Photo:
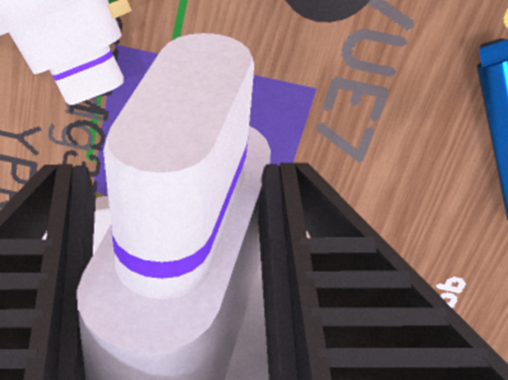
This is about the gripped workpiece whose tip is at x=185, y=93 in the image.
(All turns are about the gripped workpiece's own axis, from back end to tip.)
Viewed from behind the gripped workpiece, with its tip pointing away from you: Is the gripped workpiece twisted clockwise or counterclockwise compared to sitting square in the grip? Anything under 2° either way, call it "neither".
Counterclockwise
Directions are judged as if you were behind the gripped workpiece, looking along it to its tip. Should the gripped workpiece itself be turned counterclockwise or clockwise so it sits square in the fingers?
Clockwise
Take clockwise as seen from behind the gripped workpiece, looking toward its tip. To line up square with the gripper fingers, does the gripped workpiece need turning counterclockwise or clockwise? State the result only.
Clockwise
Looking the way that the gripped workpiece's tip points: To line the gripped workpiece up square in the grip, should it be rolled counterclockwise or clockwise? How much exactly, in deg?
Clockwise, 19°
